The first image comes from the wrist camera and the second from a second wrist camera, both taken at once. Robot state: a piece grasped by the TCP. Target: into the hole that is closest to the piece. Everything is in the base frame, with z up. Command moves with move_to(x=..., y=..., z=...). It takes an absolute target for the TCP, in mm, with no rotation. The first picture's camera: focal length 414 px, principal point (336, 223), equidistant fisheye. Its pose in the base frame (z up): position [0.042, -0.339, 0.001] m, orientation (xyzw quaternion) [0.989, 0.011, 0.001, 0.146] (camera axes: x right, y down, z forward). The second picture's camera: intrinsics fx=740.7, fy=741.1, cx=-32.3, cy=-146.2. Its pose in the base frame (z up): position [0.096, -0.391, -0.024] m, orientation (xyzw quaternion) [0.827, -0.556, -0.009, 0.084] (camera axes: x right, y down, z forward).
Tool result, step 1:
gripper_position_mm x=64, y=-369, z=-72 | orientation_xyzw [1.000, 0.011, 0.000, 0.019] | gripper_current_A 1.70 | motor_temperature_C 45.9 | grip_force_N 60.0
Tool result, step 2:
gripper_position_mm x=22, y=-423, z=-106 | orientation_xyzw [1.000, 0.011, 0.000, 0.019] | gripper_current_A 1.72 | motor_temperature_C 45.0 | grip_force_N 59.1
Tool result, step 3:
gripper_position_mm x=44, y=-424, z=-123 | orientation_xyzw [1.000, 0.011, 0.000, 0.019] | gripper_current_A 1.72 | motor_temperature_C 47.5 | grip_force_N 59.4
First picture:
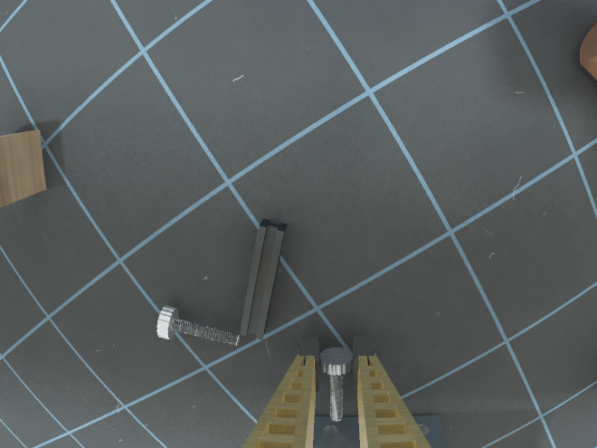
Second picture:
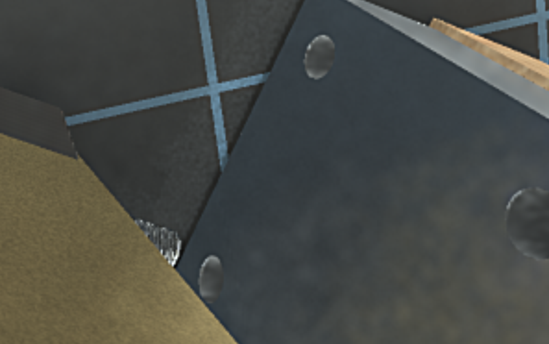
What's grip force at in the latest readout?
59.4 N
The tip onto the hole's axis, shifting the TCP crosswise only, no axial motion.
move_to(x=42, y=-424, z=-122)
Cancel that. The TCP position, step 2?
x=22, y=-423, z=-106
